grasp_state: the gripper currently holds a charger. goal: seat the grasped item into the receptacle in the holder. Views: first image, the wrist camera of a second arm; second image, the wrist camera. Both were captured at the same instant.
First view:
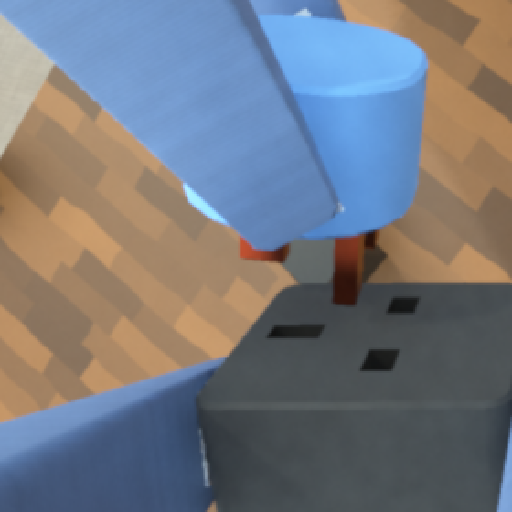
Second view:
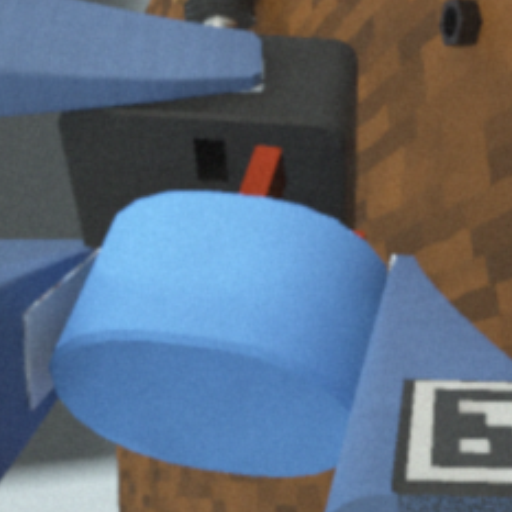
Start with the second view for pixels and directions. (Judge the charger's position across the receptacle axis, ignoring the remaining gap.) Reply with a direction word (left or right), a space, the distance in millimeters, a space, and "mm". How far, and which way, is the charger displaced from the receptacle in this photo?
right 10 mm
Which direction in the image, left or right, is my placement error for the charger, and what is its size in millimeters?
Right, 10 mm
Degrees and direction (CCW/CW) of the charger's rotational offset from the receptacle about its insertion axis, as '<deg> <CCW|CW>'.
3 CCW
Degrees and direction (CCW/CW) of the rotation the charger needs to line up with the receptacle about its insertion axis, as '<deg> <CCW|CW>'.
3 CW
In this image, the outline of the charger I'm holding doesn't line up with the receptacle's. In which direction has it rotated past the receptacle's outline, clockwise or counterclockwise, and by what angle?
Counterclockwise, 3°.
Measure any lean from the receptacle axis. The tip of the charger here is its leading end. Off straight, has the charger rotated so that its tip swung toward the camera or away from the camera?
Toward the camera
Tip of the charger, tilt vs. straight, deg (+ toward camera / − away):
11°
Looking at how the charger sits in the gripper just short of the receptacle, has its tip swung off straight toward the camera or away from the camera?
Its tip has swung 11° toward the camera.
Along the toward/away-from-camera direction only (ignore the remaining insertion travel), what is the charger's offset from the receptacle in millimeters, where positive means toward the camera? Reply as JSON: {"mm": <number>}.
{"mm": 11}
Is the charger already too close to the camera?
Yes
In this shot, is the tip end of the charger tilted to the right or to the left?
It's tilted to the right.
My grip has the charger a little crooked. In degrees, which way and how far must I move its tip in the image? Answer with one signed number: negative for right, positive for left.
4°
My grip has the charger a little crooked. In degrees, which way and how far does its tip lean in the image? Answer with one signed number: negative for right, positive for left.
-4°
